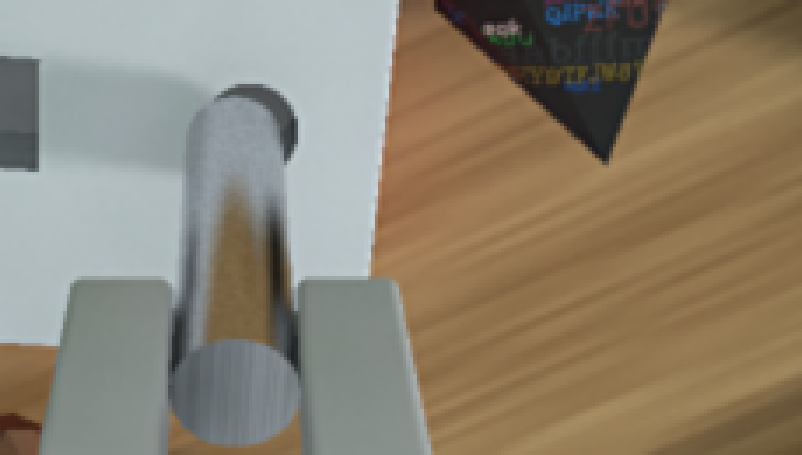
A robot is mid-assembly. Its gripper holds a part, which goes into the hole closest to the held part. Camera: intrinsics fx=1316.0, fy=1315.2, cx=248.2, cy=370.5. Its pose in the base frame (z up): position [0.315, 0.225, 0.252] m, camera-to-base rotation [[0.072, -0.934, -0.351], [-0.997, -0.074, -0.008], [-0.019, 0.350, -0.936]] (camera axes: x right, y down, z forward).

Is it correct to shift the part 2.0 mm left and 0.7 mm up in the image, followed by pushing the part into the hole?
Not yet. That move goes the wrong way. Tilt the part's back end 14° up in the image, pivoting on its leading end. Shift the part 2.0 mm right and 0.7 mm up in the image. Then guide it straight in.
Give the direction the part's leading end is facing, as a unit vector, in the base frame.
[0.24, 0.05, -0.97]
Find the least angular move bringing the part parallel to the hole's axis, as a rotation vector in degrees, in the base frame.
[-3, 14, 0]
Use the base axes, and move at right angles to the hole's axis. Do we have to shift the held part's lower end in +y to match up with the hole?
No
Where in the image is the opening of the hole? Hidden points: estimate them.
(249, 132)
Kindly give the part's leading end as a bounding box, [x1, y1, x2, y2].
[186, 96, 282, 185]
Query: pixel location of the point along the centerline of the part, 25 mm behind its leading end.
(234, 232)
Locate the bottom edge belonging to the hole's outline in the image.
(249, 179)
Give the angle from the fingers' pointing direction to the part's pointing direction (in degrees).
0
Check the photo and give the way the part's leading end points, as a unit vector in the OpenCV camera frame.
[-0.01, -0.57, 0.82]
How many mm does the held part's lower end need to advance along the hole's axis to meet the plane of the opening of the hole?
Can't tell exactly when looking along the axis: probably 0 to 9 mm. A look from the side would help.
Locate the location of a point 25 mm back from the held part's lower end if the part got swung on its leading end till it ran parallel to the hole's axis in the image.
(227, 182)
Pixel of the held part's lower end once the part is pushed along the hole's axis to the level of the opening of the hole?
(234, 137)
